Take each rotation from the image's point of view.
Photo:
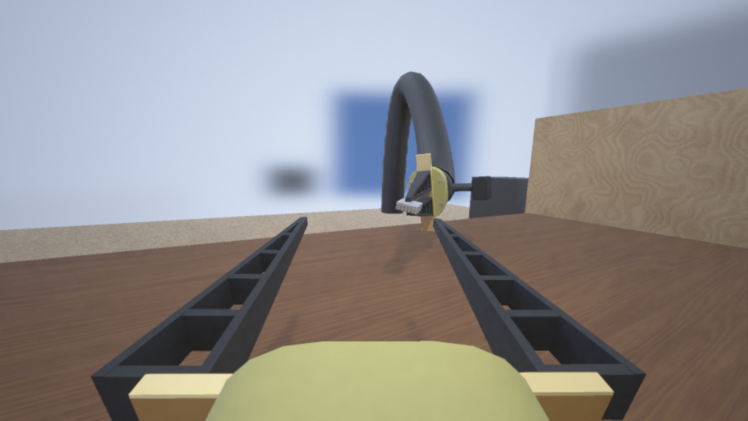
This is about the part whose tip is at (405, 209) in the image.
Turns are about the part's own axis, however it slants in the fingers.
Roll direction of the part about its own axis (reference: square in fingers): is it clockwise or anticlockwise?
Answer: Clockwise
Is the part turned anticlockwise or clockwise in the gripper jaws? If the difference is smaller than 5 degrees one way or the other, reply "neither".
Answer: Clockwise
